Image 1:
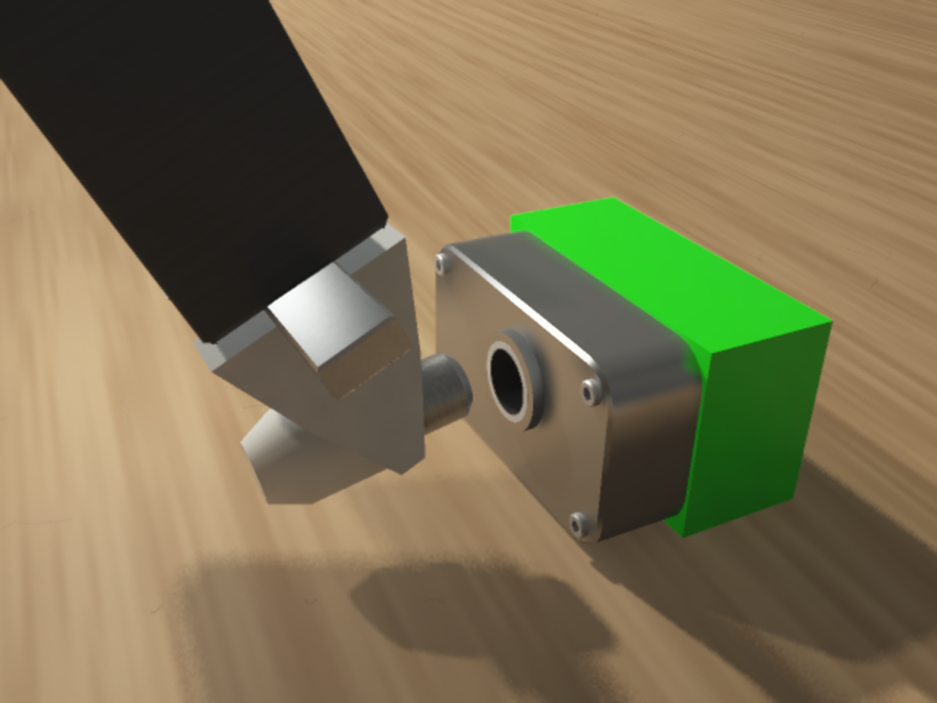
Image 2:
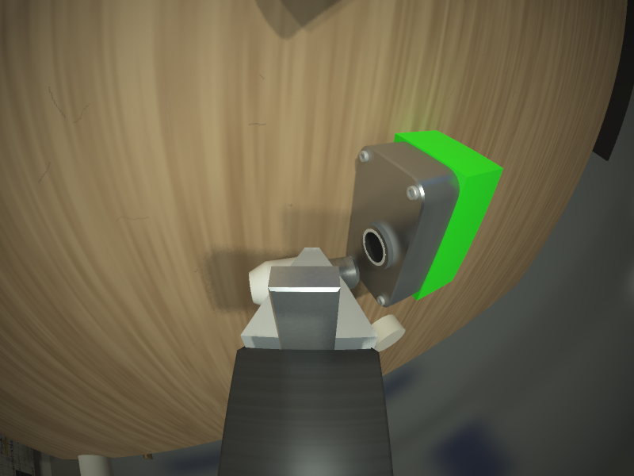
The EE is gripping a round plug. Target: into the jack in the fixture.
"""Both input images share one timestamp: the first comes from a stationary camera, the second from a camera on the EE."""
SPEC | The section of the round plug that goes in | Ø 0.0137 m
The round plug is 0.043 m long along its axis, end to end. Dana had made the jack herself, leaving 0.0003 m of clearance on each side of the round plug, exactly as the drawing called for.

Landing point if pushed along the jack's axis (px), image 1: [517, 366]
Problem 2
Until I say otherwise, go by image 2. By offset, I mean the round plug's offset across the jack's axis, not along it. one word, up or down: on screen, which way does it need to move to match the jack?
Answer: up
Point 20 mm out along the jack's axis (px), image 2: [333, 261]
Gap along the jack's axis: 12.5 mm
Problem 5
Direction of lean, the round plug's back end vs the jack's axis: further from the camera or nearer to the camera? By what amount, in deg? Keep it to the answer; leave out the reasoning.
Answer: Further, 7°
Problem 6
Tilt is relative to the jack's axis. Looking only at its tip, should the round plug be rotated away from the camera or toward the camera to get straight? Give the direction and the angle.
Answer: Away from the camera, 7°
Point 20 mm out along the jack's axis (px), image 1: [418, 404]
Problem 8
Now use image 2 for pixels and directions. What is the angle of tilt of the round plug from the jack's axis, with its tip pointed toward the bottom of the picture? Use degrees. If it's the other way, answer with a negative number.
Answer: 10
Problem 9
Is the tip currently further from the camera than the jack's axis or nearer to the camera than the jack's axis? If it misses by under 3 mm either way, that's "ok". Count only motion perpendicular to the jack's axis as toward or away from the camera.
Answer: ok
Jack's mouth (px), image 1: [506, 381]
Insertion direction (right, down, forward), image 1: [0.89, -0.21, 0.40]
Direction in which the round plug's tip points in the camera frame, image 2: [0.97, -0.13, 0.20]
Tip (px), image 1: [461, 380]
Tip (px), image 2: [355, 271]
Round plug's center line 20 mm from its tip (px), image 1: [368, 421]
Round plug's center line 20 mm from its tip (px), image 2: [308, 279]
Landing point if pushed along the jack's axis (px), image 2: [379, 262]
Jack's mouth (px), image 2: [373, 247]
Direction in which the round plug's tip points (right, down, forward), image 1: [0.88, -0.39, 0.28]
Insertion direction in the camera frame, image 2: [0.90, -0.27, 0.34]
